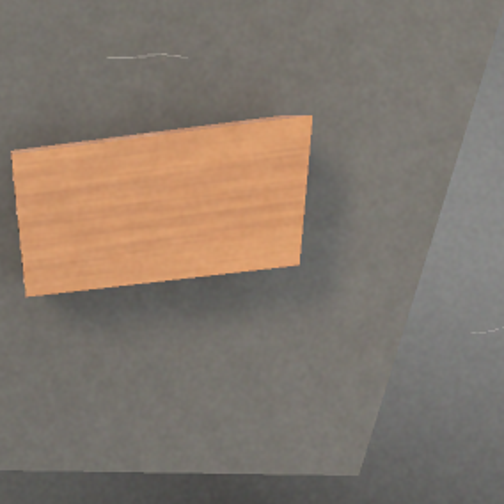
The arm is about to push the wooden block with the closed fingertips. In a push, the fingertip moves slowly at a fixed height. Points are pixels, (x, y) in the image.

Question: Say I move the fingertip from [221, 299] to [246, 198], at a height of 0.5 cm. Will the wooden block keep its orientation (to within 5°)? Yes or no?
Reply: No
